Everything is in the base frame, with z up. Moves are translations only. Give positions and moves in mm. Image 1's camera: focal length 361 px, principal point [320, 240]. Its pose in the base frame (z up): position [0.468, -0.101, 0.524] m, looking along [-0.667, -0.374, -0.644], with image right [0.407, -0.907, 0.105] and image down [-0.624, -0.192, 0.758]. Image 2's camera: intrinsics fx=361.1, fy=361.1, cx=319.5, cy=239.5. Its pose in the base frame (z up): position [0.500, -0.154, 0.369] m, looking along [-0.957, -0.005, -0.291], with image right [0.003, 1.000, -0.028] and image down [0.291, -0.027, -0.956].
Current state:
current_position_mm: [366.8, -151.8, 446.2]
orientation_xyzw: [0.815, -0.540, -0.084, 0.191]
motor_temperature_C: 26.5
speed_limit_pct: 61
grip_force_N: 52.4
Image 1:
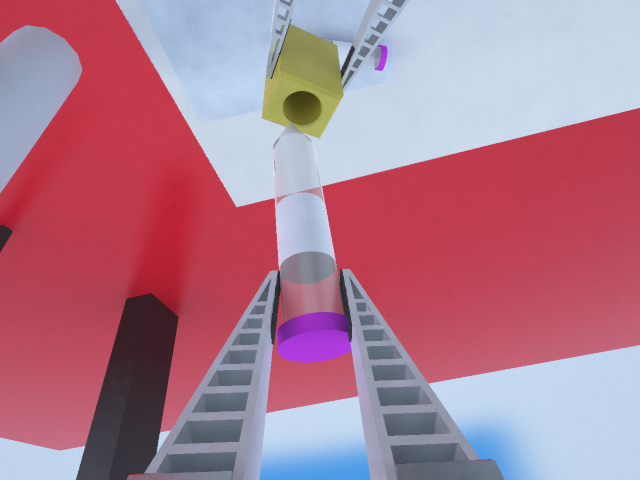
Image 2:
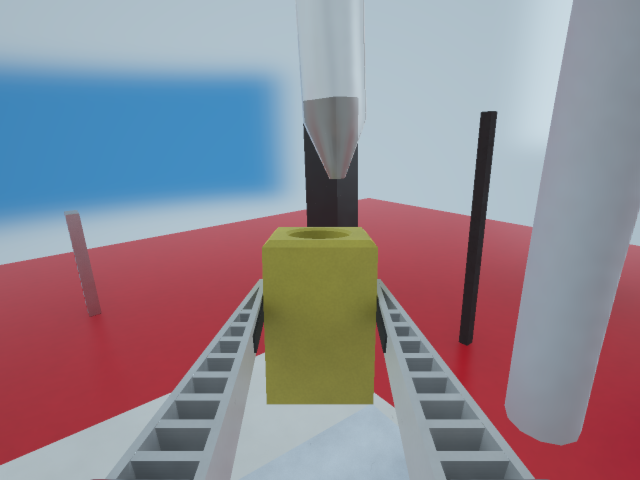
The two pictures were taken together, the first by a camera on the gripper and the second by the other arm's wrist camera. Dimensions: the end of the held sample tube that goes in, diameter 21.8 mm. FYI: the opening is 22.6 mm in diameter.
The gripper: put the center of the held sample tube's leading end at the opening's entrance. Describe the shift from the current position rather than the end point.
[2.6, -7.1, -19.3]
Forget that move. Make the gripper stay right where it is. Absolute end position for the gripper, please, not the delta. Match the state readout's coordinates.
[366.8, -151.8, 446.2]
